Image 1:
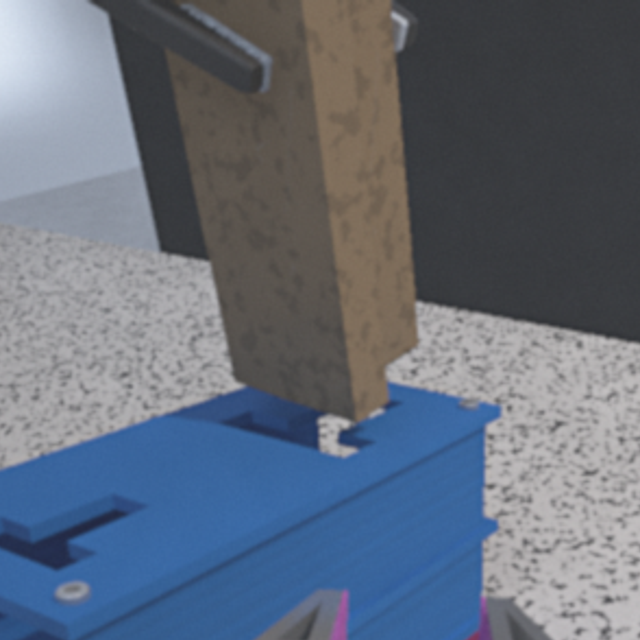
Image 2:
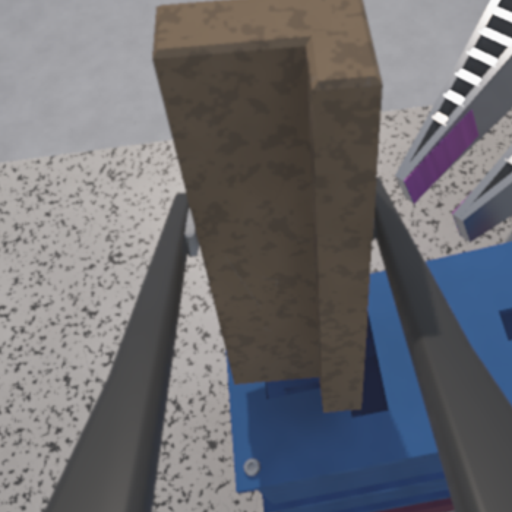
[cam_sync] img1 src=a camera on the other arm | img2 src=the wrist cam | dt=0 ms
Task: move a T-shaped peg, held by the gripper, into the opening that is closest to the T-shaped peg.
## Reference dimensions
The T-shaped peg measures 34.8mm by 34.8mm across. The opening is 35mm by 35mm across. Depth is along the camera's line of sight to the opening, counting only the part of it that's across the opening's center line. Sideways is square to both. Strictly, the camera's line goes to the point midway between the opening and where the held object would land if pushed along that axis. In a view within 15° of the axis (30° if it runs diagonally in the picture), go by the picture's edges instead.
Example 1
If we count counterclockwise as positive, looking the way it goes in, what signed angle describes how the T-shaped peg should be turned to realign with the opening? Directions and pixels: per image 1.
2°

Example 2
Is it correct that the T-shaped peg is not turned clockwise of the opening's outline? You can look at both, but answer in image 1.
No

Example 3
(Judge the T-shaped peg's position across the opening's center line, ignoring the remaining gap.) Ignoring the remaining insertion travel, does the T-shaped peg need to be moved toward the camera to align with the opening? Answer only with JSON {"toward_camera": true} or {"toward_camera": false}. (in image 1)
{"toward_camera": true}

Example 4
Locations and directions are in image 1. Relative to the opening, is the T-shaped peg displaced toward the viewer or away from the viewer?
Away from the viewer

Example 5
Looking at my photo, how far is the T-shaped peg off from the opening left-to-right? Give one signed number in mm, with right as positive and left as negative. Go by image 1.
+4 mm

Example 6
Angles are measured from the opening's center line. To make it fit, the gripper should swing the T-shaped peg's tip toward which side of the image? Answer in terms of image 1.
Left

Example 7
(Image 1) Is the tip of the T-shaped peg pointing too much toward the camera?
No

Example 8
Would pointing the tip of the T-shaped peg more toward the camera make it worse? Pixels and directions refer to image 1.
No
